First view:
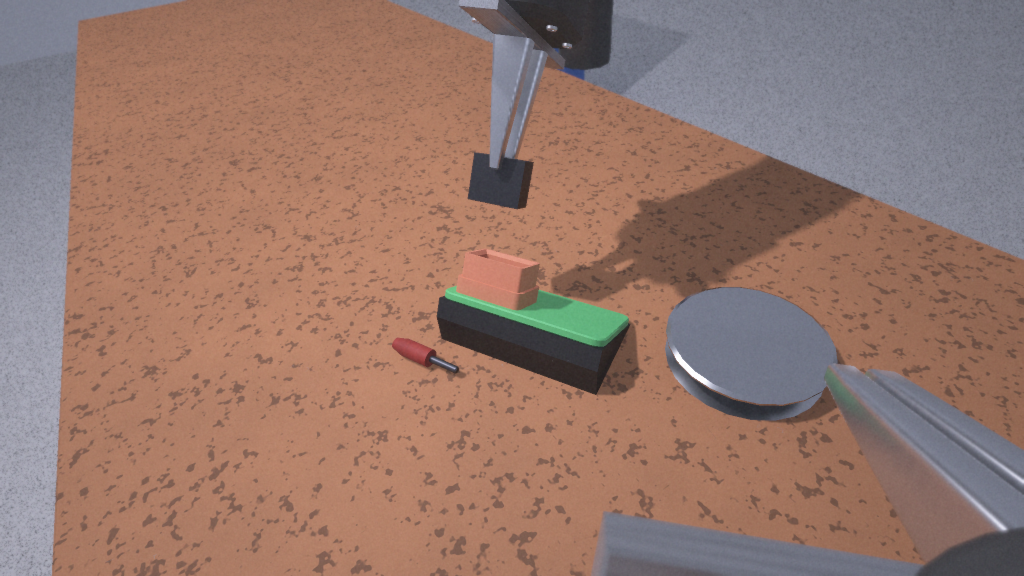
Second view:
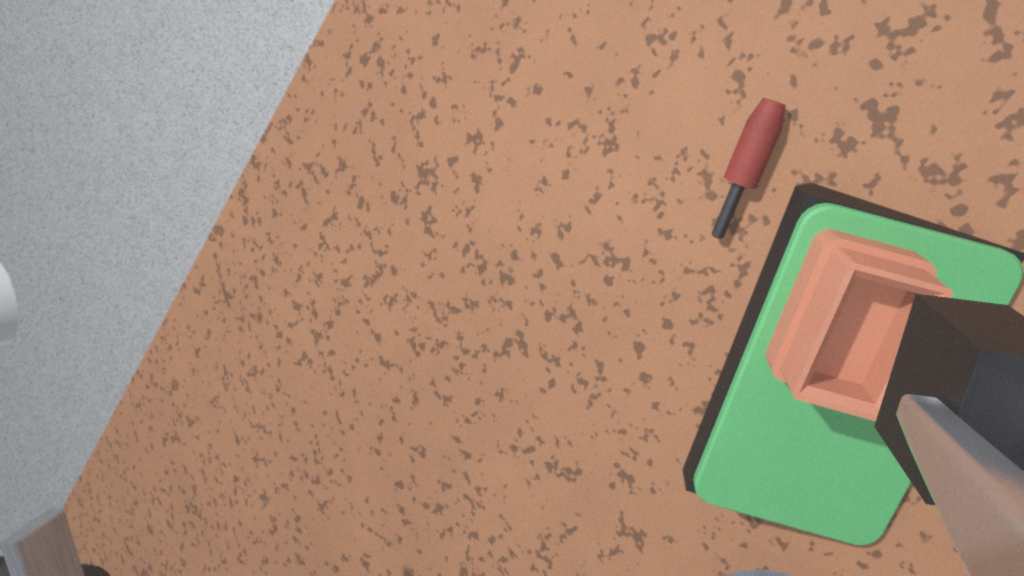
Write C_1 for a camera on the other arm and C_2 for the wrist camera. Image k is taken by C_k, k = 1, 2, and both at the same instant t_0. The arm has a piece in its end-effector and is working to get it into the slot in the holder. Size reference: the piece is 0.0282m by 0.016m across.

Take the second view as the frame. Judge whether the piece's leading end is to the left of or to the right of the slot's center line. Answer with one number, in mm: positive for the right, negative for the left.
+1.6

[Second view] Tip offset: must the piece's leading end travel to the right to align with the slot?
no

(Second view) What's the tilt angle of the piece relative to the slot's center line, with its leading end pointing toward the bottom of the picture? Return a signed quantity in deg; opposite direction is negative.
0

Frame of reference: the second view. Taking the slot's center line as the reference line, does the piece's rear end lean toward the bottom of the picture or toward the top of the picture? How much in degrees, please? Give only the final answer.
0°

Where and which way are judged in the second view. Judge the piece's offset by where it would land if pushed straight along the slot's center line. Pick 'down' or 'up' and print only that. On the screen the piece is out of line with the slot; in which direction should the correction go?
down

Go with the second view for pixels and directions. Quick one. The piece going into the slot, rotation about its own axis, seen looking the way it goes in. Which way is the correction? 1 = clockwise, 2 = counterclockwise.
1

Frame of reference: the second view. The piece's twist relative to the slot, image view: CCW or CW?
CCW
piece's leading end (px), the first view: [497, 203]
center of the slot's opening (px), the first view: [503, 258]
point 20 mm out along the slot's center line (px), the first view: [509, 222]
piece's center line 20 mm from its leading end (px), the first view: [503, 166]
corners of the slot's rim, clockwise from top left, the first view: [472, 253], [487, 250], [532, 262], [519, 266]
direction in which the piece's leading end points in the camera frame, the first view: [-0.16, 0.95, 0.25]
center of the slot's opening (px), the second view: [869, 346]
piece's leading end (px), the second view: [937, 368]
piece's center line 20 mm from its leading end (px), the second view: [991, 422]
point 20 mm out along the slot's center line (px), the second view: [903, 386]
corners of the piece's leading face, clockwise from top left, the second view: [915, 293], [1007, 304], [958, 438], [873, 426]
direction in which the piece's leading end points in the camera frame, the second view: [0.13, -0.34, 0.93]
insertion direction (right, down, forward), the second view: [0.13, -0.34, 0.93]
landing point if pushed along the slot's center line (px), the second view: [883, 312]
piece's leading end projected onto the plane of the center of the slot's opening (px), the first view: [488, 254]
